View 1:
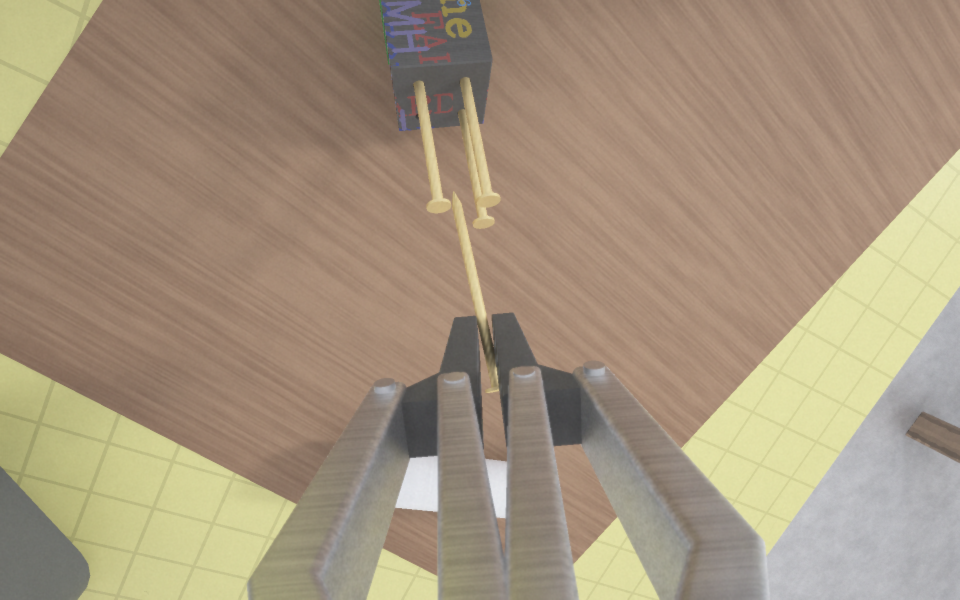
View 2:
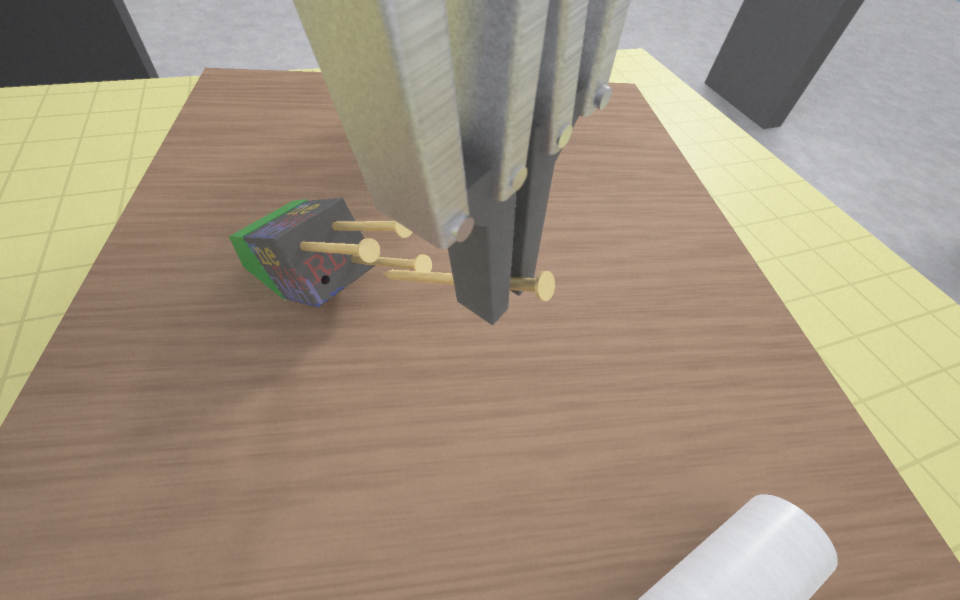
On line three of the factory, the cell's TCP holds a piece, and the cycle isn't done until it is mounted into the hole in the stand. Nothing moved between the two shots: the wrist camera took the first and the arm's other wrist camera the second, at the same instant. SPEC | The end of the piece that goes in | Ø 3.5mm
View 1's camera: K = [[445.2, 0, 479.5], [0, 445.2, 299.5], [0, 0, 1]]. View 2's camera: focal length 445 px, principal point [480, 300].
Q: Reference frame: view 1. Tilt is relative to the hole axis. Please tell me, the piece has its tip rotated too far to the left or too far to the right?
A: Too far to the left.
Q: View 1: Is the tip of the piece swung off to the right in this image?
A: No.
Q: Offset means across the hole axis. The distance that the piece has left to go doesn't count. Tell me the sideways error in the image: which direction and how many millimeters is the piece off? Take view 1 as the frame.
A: Right, 7 mm
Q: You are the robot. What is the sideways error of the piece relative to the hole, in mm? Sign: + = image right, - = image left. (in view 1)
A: +7 mm
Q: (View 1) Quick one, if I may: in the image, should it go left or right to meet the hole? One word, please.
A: left
